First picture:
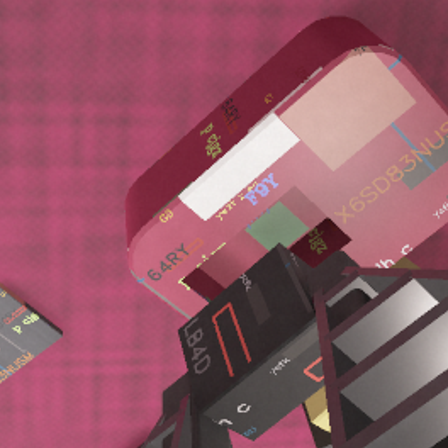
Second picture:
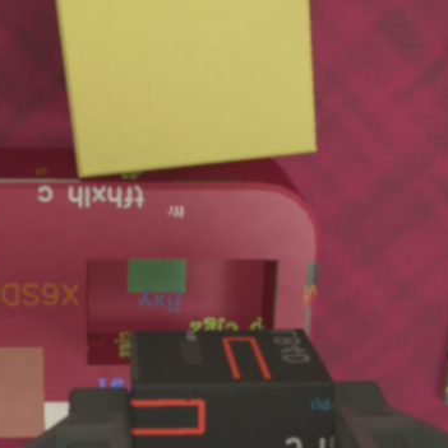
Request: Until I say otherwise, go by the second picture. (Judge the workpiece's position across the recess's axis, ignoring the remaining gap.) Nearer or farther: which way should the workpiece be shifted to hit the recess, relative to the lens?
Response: Nearer
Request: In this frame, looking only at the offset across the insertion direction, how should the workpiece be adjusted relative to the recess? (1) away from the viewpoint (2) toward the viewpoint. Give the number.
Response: 2
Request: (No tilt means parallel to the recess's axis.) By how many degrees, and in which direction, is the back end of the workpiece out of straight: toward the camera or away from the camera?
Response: 6.6°, toward the camera
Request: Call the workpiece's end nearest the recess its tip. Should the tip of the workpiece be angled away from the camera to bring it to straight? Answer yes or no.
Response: no
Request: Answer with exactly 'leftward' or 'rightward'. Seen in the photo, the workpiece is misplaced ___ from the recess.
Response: rightward
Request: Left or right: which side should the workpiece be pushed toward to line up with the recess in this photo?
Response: left
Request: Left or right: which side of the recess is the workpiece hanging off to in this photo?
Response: right
